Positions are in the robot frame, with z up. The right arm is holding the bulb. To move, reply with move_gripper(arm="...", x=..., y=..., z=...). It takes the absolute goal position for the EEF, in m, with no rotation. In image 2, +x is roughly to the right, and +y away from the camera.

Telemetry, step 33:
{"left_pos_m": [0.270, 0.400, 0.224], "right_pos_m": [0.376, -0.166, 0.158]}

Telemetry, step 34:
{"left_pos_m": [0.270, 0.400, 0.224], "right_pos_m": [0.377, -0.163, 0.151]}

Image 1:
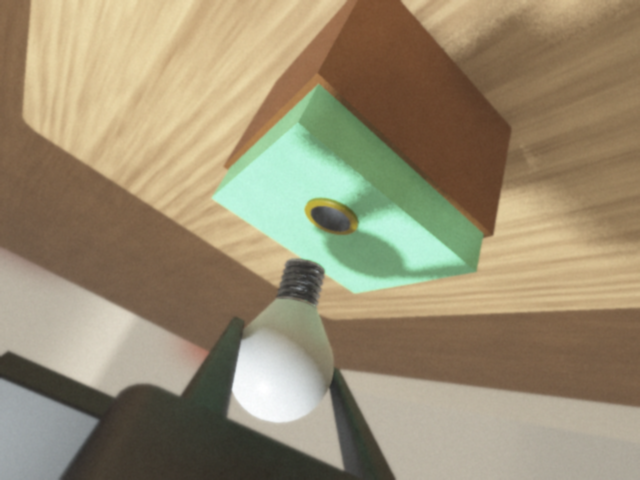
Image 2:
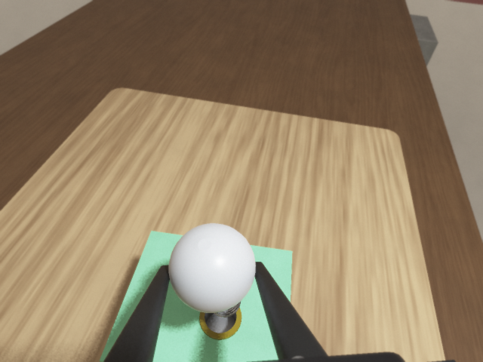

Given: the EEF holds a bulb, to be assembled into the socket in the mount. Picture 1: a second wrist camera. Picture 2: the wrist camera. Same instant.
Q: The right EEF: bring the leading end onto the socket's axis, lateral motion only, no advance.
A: move_gripper(arm="right", x=0.374, y=-0.161, z=0.151)
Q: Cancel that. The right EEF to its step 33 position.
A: move_gripper(arm="right", x=0.376, y=-0.166, z=0.158)
